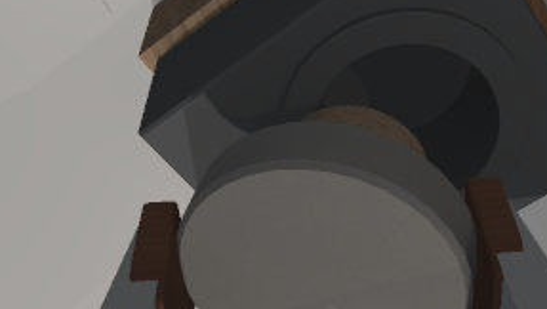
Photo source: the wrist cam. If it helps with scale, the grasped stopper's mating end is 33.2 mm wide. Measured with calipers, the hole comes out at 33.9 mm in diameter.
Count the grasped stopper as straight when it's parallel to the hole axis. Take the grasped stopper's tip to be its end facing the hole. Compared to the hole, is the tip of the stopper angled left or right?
Right.
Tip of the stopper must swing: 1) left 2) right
1
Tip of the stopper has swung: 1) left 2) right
2
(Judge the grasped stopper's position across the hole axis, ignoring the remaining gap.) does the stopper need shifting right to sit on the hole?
yes
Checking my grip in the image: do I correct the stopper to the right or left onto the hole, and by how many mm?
Right, 10 mm
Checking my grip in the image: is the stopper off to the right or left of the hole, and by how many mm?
Left, 10 mm
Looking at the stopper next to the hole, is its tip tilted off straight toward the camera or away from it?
Its tip is tilted off toward the camera.
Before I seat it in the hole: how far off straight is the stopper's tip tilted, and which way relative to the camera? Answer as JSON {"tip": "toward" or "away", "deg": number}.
{"tip": "toward", "deg": 3}
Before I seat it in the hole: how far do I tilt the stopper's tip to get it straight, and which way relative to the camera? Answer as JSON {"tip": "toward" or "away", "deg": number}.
{"tip": "away", "deg": 3}
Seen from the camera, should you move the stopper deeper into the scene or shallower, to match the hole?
Shallower
